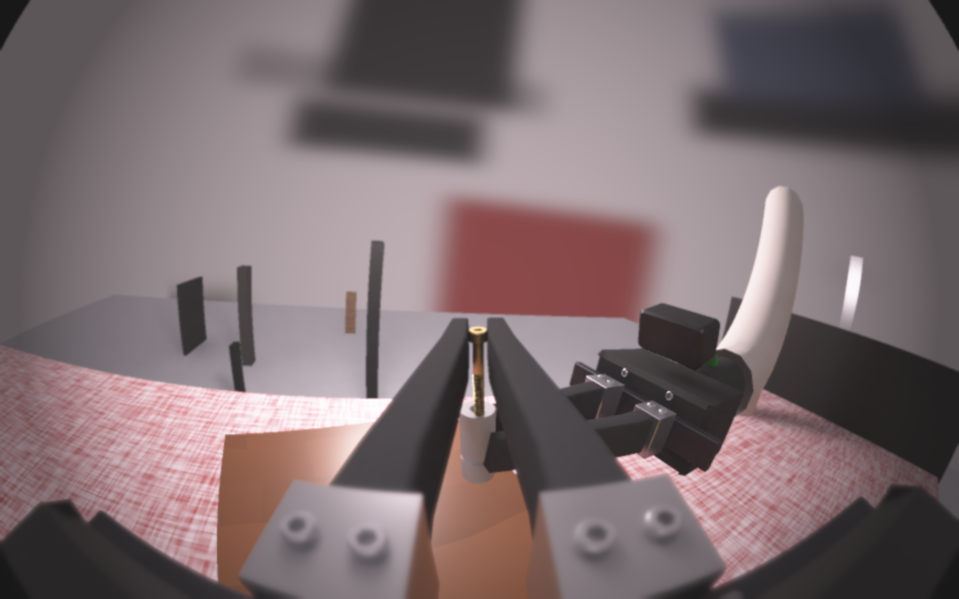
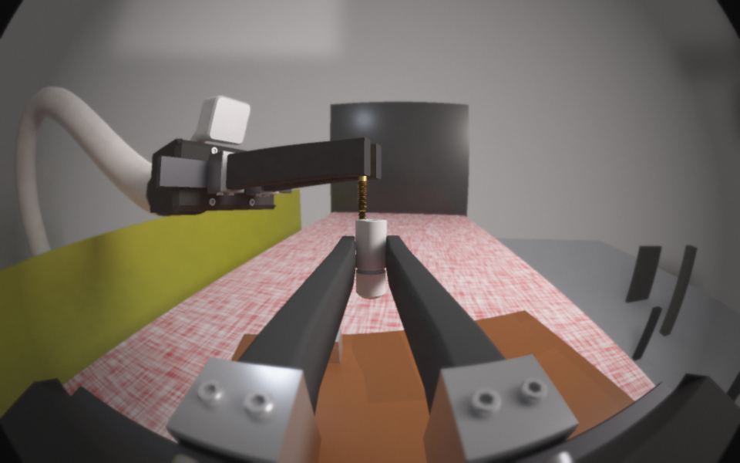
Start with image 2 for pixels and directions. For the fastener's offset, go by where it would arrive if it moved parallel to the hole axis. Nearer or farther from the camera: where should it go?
nearer
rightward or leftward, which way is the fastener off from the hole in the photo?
leftward
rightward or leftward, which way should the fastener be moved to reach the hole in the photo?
rightward
